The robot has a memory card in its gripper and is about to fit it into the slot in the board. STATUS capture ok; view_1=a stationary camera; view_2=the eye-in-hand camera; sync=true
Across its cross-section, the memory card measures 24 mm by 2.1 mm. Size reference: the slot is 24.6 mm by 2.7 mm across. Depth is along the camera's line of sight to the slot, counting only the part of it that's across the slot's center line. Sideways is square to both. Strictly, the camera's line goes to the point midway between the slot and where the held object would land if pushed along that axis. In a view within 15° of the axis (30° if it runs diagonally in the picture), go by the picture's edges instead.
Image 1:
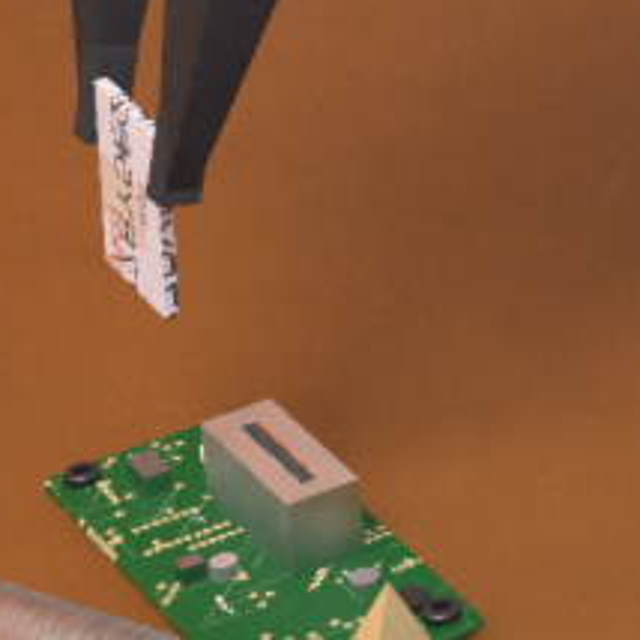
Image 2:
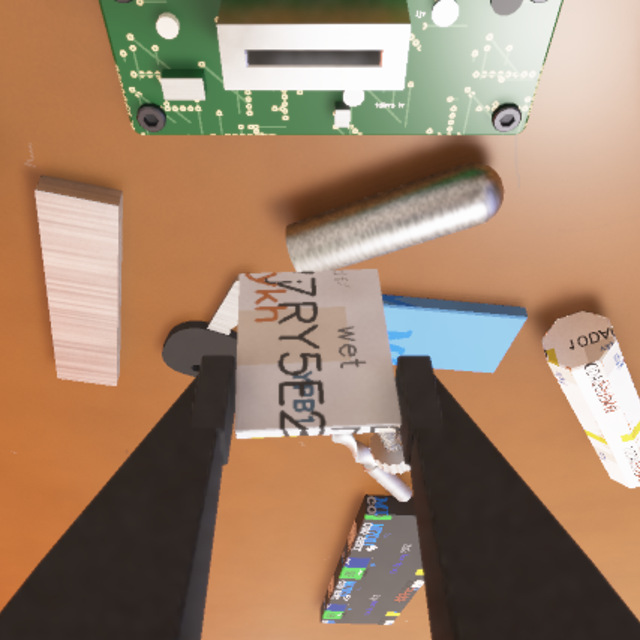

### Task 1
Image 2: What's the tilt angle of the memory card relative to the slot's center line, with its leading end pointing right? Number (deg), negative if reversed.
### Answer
-3

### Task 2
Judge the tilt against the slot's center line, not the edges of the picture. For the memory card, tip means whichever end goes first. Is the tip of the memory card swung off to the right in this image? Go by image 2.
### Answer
No.

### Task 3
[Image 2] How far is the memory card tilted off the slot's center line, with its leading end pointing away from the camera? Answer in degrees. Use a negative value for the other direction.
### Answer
2

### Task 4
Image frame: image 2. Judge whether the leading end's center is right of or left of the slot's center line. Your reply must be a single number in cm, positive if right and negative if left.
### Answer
-0.1

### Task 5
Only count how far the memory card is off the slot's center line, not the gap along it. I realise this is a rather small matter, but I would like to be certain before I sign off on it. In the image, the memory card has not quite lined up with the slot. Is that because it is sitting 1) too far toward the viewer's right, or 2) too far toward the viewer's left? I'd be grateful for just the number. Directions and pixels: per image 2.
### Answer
2

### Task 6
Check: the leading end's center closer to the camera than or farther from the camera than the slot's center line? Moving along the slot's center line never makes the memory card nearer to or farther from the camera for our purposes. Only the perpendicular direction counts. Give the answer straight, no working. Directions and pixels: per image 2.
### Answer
farther

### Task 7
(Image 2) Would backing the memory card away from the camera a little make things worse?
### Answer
Yes
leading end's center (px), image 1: (141, 287)
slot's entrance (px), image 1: (278, 450)
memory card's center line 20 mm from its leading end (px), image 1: (135, 175)
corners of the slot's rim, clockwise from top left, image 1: (239, 424), (255, 418), (317, 476), (302, 482)
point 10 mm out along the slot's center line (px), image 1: (272, 396)
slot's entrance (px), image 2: (313, 58)
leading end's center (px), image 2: (308, 274)
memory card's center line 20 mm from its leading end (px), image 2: (314, 365)
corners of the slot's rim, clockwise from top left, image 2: (246, 51), (381, 51), (380, 66), (247, 66)
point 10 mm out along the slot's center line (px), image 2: (313, 89)
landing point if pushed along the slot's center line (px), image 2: (309, 148)
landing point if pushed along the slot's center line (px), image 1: (164, 487)
